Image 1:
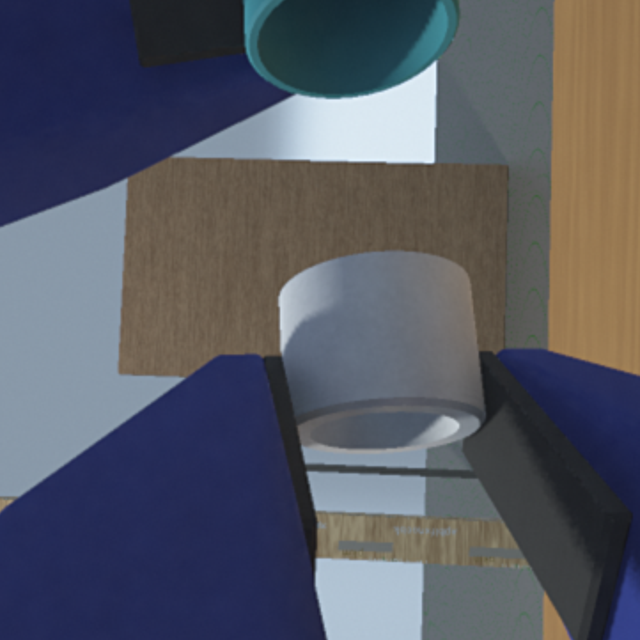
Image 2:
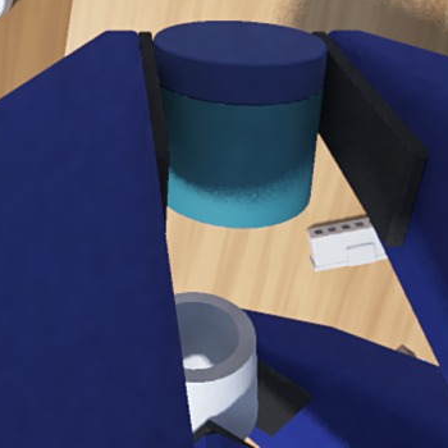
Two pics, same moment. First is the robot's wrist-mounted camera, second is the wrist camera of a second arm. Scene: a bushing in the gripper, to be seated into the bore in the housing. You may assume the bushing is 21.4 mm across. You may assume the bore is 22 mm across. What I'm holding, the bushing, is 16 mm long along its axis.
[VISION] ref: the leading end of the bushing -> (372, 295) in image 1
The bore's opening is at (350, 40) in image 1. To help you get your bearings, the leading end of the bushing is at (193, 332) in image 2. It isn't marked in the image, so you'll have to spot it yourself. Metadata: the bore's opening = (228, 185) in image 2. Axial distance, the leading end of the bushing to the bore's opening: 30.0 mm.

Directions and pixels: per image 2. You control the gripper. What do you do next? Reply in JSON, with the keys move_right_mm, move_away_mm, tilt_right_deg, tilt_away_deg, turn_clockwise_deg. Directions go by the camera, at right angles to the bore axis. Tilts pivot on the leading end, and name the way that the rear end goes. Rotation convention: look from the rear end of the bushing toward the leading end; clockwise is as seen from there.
{"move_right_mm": 4.3, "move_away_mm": -0.7, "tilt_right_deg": -5, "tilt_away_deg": -1, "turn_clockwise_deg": 0}
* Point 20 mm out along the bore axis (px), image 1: (360, 198)
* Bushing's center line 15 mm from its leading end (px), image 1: (382, 421)
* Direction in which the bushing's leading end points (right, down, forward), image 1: [-0.01, -0.96, 0.30]
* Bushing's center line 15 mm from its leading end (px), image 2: (197, 399)
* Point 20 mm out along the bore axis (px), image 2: (221, 291)
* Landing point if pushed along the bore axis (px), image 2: (201, 180)
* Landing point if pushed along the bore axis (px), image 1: (357, 61)
